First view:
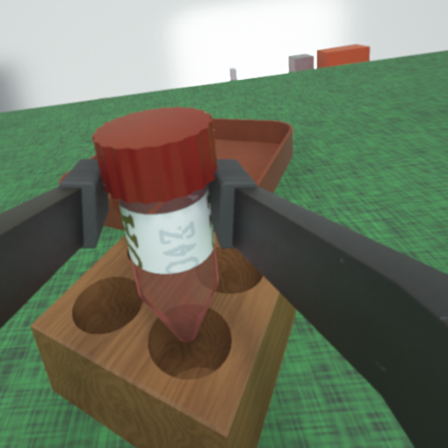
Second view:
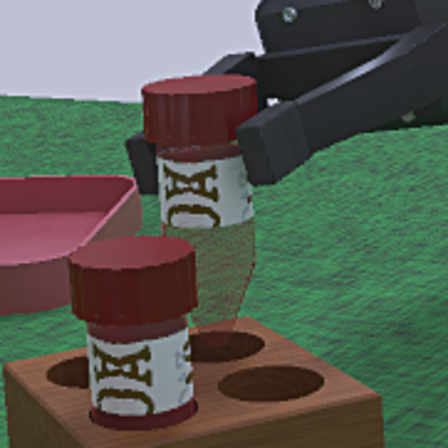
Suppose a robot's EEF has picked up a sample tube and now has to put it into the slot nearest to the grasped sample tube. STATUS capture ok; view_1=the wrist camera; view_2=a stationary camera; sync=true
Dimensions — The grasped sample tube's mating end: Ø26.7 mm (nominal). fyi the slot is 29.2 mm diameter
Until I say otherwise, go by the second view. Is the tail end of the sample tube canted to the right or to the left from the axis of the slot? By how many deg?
0 degrees
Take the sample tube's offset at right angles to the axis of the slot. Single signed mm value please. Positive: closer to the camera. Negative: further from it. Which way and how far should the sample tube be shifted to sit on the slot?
-0.8
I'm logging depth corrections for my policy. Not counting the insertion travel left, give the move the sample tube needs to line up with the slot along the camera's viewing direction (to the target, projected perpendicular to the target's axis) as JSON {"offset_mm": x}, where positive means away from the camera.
{"offset_mm": 0.8}
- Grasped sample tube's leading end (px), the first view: (186, 333)
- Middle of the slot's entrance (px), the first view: (189, 337)
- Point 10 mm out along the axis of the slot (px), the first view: (185, 315)
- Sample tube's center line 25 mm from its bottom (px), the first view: (177, 276)
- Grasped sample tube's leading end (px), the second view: (216, 343)
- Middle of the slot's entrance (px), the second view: (215, 346)
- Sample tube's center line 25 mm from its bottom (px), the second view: (210, 260)
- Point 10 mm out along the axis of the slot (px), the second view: (212, 313)
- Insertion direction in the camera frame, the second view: [0.08, 0.99, 0.08]
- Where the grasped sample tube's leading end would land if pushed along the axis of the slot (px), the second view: (216, 347)
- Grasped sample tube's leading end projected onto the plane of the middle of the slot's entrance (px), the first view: (187, 336)
